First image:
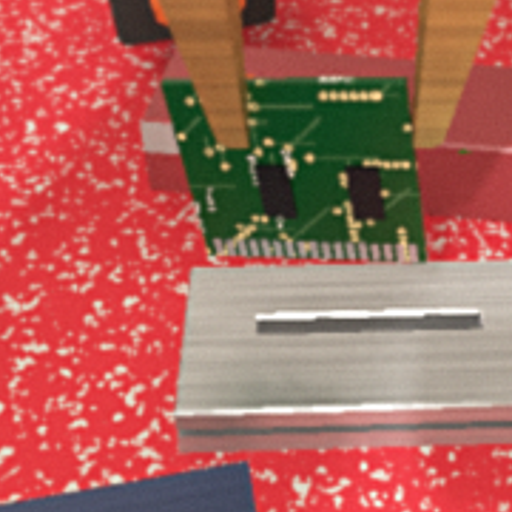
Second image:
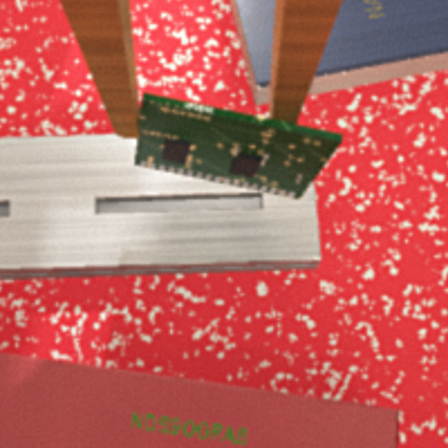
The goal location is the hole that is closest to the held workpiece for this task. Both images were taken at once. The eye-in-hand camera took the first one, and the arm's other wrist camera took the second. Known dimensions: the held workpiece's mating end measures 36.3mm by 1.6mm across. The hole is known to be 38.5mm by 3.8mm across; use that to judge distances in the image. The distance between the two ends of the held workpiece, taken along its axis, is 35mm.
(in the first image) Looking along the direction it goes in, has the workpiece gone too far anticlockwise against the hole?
No
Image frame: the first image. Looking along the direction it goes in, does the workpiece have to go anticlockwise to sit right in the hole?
Yes
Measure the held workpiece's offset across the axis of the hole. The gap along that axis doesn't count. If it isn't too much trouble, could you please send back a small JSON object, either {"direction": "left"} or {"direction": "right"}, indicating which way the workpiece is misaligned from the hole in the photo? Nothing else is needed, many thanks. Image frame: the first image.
{"direction": "left"}
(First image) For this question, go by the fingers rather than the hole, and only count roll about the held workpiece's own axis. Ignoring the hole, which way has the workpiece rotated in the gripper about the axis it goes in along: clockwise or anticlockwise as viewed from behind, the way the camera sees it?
clockwise
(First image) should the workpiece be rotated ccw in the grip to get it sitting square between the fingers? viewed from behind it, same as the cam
yes
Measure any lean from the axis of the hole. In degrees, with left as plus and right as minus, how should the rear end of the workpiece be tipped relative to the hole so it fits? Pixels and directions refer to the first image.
-7°
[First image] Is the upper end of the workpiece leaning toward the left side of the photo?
Yes
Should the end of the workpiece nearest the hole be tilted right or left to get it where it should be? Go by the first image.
left
